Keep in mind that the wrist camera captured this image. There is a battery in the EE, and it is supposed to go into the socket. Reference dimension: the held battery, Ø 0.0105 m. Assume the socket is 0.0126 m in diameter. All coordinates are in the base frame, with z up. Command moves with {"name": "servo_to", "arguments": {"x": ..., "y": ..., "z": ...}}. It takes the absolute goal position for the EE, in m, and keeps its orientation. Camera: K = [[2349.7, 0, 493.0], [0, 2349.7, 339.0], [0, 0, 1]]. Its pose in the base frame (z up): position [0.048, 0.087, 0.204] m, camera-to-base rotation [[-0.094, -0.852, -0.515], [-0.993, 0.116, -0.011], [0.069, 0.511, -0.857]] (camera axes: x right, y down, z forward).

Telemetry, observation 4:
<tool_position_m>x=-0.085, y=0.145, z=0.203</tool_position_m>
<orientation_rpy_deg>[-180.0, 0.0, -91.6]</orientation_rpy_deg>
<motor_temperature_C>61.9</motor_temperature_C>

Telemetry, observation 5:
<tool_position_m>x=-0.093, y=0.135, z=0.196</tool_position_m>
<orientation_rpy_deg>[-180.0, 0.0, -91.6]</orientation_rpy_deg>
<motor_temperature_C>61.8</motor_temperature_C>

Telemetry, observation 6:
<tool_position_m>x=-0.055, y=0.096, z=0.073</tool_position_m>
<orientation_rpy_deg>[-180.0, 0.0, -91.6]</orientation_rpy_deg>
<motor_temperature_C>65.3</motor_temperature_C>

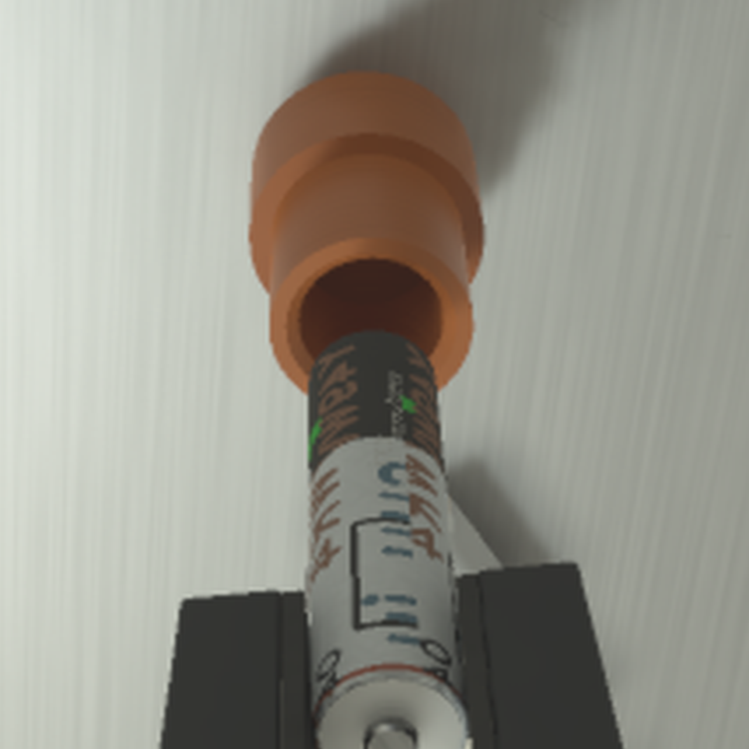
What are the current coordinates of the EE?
x=-0.055, y=0.096, z=0.073

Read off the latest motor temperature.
65.3 C
